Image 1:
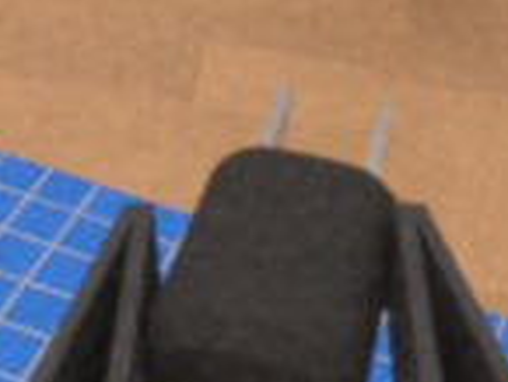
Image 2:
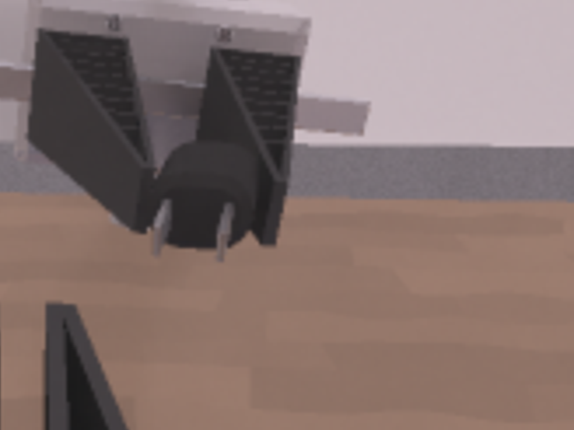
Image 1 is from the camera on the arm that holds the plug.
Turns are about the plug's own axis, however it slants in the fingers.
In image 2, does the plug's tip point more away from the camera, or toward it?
toward
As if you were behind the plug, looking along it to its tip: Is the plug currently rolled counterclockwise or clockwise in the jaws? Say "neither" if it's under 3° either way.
clockwise
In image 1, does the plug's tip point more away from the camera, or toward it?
away
